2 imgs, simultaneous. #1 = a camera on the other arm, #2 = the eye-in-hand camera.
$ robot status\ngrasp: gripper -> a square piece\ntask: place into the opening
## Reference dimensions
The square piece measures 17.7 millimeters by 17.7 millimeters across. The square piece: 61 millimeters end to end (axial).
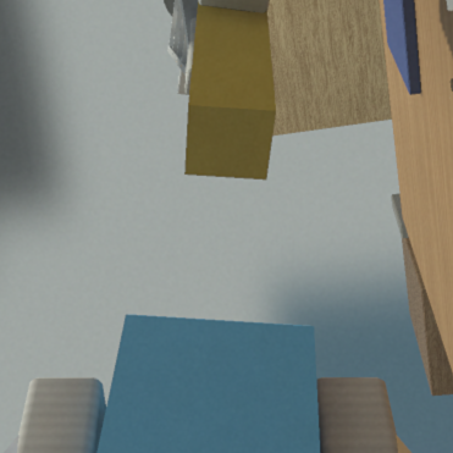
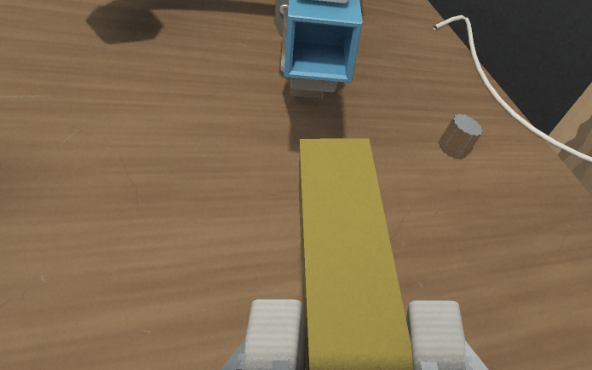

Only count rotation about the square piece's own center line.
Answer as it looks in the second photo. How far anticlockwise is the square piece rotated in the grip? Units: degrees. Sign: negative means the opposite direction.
-5
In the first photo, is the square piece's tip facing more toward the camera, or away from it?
Toward
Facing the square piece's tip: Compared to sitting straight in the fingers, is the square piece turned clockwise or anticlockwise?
Anticlockwise
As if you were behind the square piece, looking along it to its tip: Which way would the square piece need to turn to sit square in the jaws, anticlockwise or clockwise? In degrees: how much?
5 degrees anticlockwise
